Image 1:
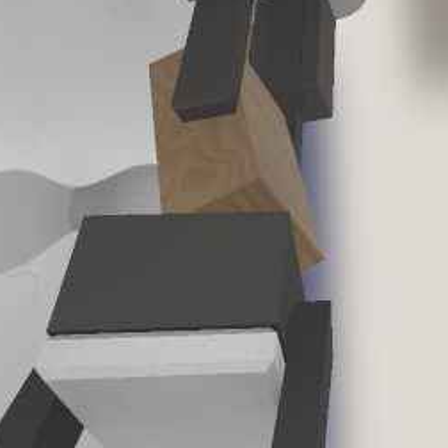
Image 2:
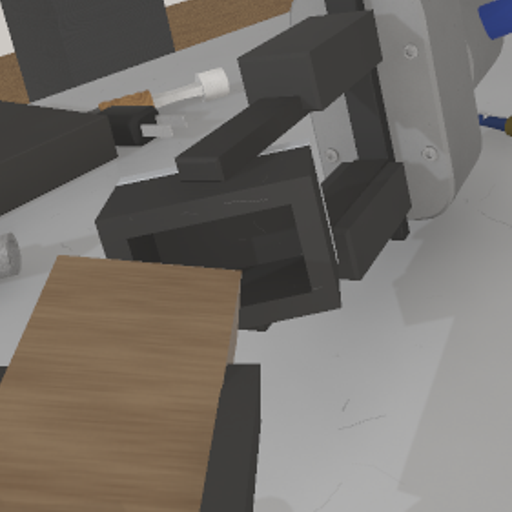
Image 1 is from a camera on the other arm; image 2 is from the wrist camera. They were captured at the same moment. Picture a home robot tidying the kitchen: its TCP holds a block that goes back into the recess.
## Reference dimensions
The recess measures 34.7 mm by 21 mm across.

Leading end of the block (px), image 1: (250, 243)
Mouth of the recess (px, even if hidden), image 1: (212, 281)
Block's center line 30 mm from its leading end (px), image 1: (230, 140)
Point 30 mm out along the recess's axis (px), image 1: (235, 143)
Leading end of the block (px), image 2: (152, 296)
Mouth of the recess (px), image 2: (221, 265)
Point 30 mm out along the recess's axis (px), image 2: (202, 354)
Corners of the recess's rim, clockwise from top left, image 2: (126, 238), (291, 203), (312, 292), (153, 325)
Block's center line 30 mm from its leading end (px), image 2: (109, 447)
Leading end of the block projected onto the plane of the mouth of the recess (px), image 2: (164, 261)
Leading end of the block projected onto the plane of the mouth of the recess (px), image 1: (241, 308)
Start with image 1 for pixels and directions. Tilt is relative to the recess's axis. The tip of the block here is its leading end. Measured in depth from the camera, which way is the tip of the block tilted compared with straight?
Toward the camera
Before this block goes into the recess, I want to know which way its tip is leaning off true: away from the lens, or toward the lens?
Toward the lens
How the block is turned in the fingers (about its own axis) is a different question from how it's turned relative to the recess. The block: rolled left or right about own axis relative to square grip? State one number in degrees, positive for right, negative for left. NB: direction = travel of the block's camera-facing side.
-5
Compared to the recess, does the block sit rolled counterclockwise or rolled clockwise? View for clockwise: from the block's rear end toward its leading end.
Clockwise
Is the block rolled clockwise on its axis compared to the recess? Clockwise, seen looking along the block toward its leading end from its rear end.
Yes
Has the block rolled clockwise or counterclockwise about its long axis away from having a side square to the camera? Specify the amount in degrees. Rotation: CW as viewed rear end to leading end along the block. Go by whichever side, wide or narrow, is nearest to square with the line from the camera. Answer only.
Clockwise, 19°
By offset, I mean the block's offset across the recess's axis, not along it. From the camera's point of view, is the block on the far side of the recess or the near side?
The far side
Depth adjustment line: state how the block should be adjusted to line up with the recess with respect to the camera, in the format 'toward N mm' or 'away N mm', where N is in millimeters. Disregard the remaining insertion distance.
toward 10.1 mm
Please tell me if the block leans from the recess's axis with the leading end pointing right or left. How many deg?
Right, 15°
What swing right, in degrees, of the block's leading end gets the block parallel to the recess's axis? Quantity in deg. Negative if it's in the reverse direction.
-15
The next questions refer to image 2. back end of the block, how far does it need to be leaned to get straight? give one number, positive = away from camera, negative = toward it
-18°
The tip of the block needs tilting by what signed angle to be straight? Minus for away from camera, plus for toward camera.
-18°
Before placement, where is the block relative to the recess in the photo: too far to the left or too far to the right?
It's too far to the left.
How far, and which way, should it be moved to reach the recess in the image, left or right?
11.5 mm right
